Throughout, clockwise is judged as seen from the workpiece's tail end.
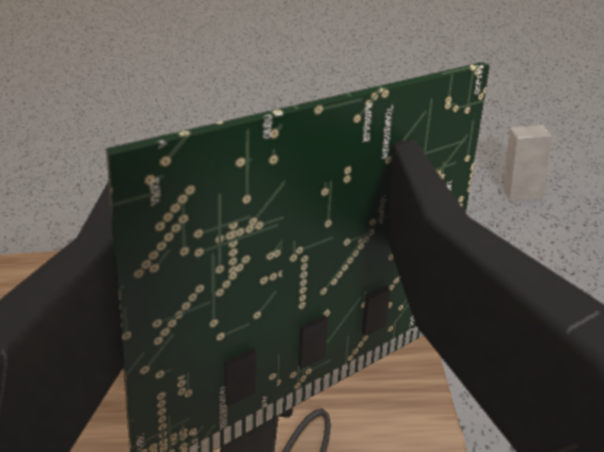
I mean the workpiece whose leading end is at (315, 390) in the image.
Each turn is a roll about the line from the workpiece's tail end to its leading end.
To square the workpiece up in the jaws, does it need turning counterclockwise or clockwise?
clockwise
